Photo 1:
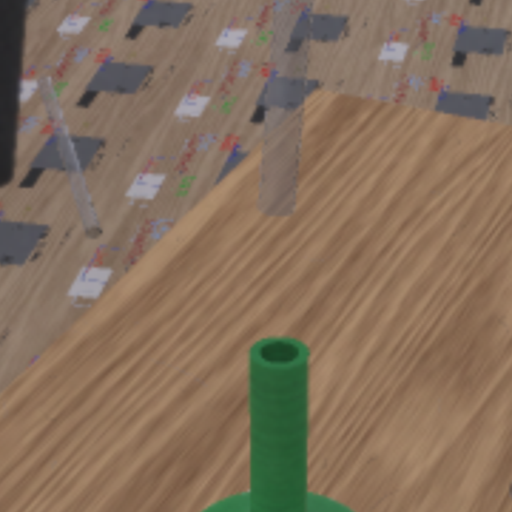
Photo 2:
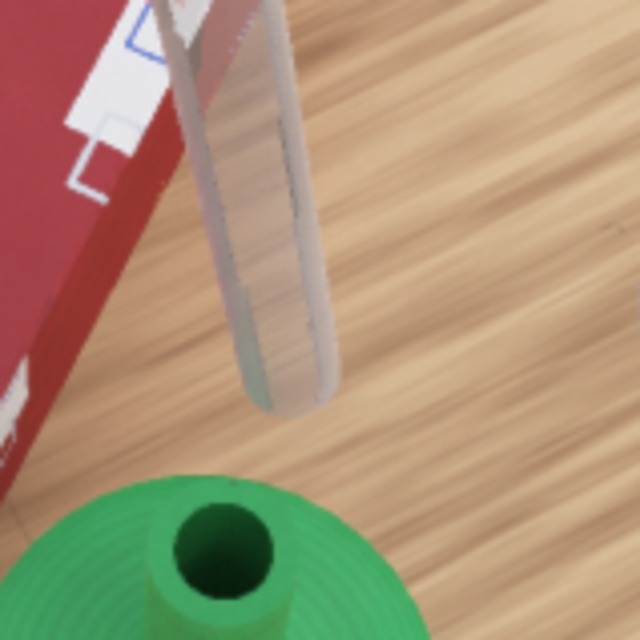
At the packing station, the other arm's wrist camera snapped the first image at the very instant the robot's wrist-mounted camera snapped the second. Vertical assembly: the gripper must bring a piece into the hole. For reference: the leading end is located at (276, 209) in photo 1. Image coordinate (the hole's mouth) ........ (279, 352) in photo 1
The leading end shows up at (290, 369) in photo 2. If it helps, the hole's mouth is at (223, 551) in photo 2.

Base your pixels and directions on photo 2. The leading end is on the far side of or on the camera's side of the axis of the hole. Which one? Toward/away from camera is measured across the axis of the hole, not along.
Far side
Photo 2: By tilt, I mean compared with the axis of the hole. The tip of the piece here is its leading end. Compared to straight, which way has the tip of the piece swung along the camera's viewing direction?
Away from the camera
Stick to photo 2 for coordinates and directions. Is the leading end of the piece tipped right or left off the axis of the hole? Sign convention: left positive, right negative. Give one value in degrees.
-6
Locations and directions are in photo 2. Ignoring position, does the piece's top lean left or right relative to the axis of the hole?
Left
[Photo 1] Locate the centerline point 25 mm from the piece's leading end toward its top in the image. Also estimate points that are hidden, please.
(291, 30)
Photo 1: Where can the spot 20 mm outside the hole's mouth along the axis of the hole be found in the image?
(280, 230)
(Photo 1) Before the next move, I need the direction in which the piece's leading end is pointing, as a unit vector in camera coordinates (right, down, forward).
[-0.08, 0.88, 0.46]
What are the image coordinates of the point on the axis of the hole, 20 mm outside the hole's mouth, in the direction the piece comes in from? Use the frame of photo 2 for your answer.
(237, 444)
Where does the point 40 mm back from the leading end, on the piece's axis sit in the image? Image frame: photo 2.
(232, 76)
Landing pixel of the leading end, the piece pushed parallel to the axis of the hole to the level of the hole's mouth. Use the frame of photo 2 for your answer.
(267, 512)
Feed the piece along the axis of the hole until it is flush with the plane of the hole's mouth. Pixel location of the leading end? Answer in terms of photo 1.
(275, 365)
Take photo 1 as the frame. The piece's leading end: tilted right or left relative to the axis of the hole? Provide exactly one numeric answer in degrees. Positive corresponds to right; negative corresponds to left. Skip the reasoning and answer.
-4
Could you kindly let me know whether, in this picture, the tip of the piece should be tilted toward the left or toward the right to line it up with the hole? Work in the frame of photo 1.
The tip should be tilted toward the right.
